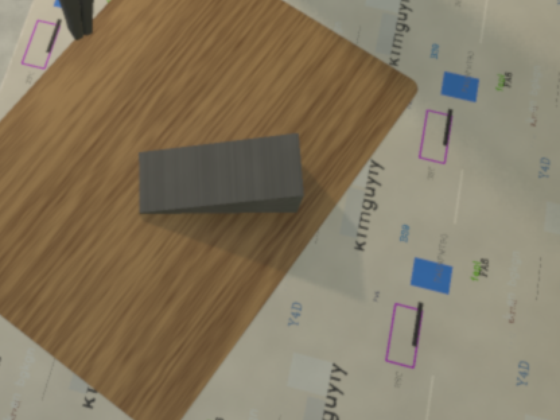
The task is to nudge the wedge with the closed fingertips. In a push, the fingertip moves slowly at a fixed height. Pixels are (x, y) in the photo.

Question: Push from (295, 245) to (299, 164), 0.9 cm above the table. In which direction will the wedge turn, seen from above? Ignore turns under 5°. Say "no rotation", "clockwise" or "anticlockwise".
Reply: anticlockwise
